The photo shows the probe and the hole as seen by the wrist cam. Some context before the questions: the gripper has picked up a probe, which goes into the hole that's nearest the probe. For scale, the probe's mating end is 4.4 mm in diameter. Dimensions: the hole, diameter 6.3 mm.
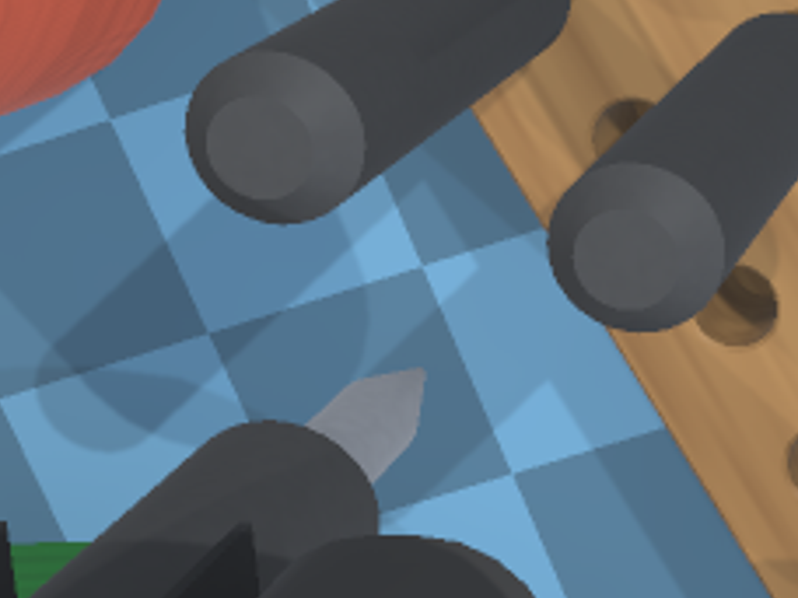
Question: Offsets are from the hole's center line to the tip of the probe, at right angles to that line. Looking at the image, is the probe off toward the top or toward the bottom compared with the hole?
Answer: It's off toward the bottom of the image.
